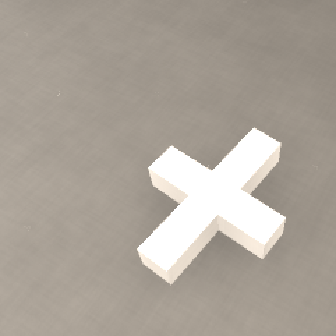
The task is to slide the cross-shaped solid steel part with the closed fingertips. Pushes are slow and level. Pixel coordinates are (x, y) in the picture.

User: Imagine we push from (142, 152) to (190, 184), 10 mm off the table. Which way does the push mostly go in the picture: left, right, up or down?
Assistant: right

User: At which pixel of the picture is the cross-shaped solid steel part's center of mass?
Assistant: (215, 200)

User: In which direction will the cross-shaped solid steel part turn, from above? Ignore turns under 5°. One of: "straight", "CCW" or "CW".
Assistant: straight
